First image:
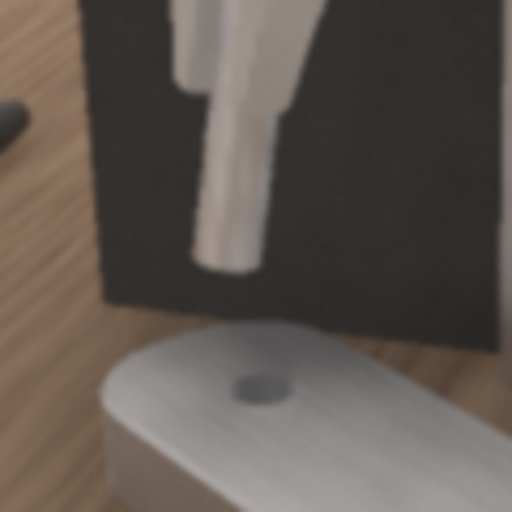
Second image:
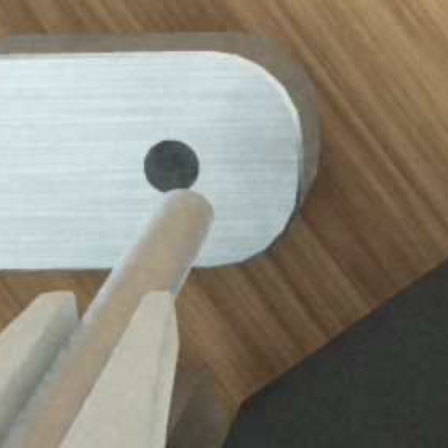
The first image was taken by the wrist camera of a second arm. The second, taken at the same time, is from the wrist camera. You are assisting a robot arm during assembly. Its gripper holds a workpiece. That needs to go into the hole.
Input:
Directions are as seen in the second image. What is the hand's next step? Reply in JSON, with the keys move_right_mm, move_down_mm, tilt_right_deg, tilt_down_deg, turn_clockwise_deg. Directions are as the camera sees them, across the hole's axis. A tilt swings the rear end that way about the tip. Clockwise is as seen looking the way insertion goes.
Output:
{"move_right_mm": -6.0, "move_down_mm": -0.4, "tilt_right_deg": 1, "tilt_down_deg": -10, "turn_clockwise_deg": 0}
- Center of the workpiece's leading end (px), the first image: (226, 259)
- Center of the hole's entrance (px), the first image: (261, 389)
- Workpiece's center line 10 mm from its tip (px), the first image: (237, 164)
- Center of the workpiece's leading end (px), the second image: (184, 215)
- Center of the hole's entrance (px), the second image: (171, 167)
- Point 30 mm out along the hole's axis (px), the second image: (44, 302)
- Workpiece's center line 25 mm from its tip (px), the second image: (72, 407)
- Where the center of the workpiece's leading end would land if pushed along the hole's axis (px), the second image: (220, 170)
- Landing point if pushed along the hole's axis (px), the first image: (232, 366)
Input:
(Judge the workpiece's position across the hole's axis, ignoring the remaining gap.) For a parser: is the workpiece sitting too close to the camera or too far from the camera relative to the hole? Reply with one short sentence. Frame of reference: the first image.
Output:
It is too far from the camera.
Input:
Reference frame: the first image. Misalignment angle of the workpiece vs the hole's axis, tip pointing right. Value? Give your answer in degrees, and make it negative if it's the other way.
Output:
-9
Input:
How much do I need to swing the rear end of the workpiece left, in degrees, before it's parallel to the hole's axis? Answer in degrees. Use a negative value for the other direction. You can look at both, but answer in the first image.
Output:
9
